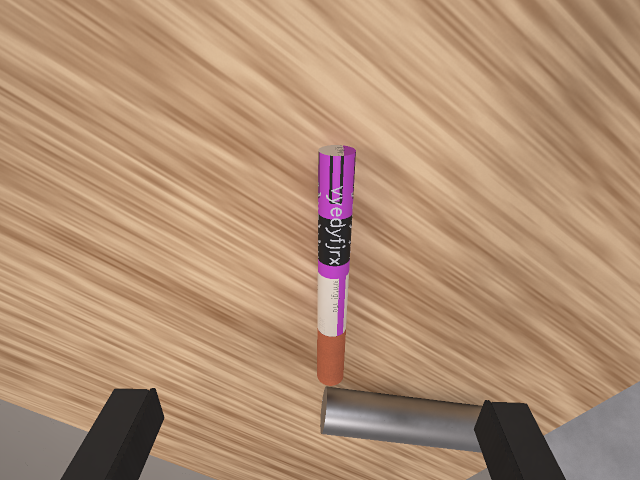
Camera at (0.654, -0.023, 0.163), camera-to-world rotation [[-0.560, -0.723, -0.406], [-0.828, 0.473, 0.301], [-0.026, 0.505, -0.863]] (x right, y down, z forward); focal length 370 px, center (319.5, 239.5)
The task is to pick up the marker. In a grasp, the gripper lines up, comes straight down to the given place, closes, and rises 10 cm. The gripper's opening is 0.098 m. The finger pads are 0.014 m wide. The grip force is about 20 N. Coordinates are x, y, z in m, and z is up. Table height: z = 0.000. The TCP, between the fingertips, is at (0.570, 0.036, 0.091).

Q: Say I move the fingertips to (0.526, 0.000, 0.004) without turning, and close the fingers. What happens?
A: A finger hits the marker on the way in.
